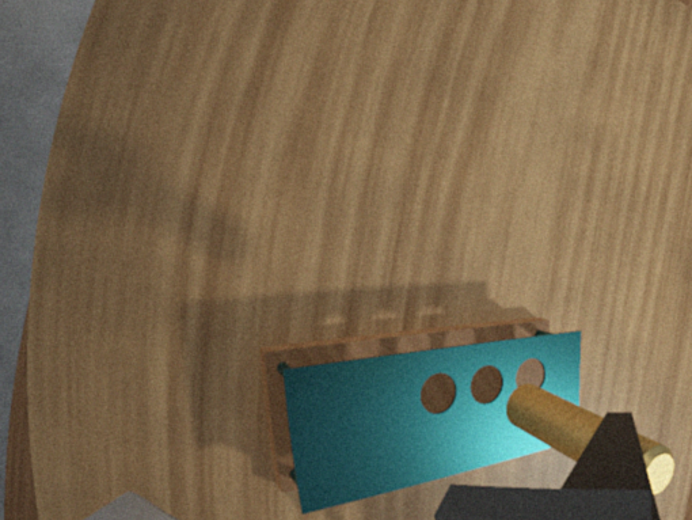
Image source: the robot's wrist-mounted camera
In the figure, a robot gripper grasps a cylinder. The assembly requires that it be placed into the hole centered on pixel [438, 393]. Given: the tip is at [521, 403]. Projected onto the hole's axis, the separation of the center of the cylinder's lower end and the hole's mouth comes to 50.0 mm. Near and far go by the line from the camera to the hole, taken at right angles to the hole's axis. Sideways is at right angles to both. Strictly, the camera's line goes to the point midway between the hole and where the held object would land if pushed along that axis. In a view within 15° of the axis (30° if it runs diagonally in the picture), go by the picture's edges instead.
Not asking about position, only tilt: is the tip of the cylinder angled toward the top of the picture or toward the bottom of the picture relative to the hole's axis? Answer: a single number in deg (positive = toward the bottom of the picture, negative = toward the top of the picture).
-4
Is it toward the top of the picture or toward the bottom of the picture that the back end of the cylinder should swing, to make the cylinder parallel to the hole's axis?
up
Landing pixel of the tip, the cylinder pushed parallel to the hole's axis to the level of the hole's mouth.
[450, 374]
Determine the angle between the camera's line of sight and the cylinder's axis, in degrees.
40
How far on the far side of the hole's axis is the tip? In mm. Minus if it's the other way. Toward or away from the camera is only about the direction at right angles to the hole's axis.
1
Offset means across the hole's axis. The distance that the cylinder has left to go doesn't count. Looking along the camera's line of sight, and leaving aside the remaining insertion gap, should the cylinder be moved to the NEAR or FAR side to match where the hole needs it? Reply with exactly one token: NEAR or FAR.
NEAR
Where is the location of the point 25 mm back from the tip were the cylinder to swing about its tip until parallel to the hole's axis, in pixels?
[569, 422]
